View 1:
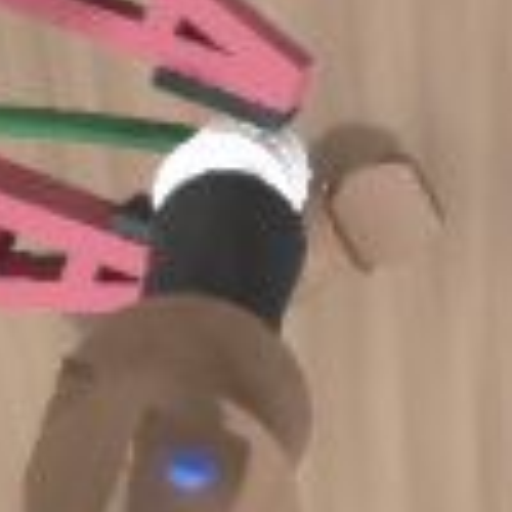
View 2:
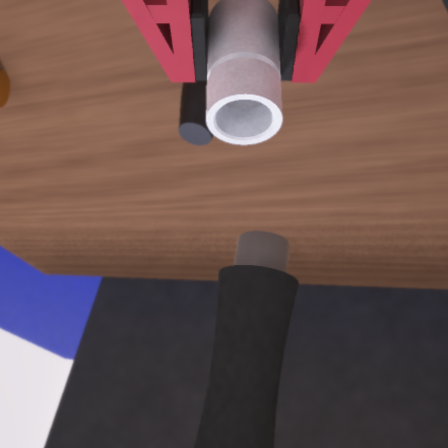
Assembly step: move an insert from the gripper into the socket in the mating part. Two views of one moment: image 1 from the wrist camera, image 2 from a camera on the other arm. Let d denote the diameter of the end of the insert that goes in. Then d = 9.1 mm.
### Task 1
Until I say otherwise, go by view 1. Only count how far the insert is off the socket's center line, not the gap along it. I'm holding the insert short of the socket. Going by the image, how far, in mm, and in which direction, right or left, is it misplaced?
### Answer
3.9 mm, right

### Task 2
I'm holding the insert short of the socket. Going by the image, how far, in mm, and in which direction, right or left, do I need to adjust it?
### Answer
3.9 mm, left

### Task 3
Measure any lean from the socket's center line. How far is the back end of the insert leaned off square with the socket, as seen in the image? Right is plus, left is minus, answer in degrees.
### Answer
2°

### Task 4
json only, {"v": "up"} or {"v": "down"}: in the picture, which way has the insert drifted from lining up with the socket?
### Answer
{"v": "up"}

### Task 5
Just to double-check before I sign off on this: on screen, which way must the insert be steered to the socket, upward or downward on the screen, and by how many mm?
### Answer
Downward, 2.1 mm

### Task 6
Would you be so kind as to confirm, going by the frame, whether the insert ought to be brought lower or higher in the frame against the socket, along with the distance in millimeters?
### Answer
Lower, 2.1 mm

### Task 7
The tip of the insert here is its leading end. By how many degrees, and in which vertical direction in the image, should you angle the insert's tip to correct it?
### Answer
10° down
